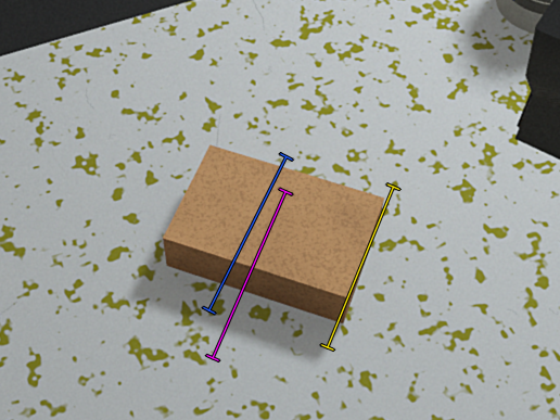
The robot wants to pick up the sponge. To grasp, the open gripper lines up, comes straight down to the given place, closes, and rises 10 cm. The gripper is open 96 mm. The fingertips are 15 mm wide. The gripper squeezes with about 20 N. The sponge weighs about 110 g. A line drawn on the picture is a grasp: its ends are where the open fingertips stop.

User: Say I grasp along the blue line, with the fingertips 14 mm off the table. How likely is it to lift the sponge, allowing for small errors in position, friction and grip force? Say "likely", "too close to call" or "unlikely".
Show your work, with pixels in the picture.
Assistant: Open fingertips: [209, 310] and [286, 156]
Way in: clear.
The fingers overlap it by 11 mm from their tips.
Width at the pads: 59 mm
Once gripped, the pads press on it head-on.
Weight: about 110 g
Center of mass: [274, 232], 12 mm horizontally from the middle of where it's gripped
The pads can hold that.
Answer: likely
